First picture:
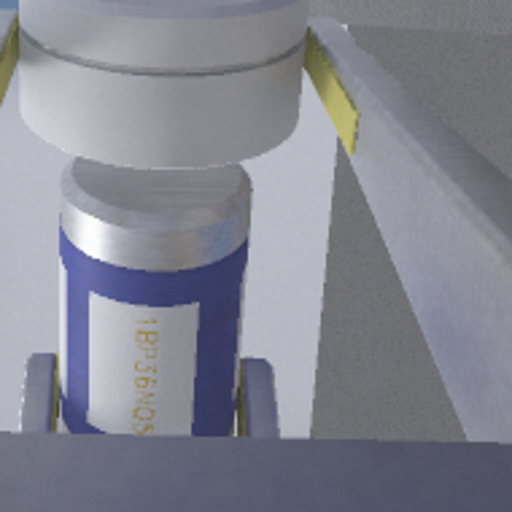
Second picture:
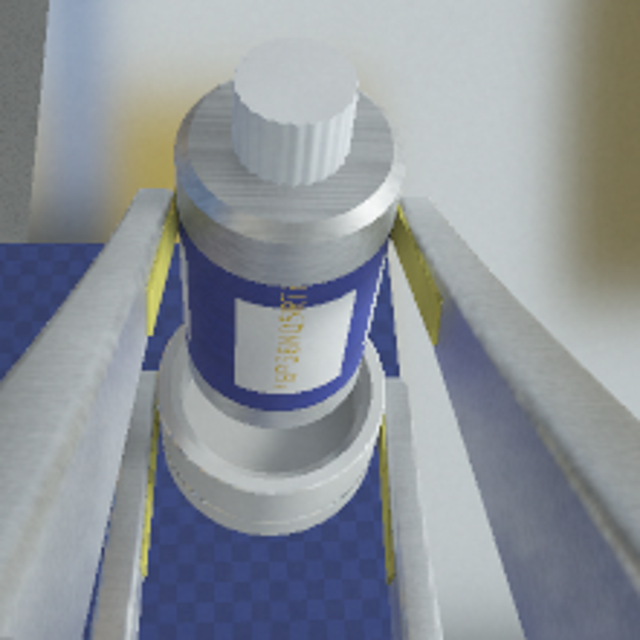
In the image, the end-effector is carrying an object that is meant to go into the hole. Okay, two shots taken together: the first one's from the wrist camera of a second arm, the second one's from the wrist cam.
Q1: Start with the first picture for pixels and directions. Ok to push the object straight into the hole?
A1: Yes. It's lined up and straight, so slide it straight in.
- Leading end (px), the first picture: [156, 169]
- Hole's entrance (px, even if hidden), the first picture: [158, 106]
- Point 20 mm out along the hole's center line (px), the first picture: [154, 211]
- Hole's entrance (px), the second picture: [271, 381]
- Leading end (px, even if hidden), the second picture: [273, 352]
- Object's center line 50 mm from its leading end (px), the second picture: [287, 187]
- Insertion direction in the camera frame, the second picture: [-0.02, 0.62, 0.78]
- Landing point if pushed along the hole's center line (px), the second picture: [271, 381]
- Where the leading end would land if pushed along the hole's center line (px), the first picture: [158, 106]
